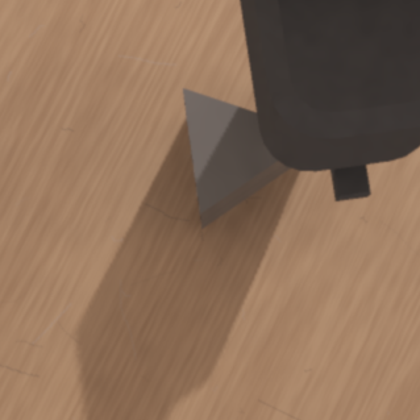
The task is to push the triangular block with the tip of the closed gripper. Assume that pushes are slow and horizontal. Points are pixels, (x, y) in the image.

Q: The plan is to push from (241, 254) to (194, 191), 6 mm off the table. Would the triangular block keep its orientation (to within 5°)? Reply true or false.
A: false
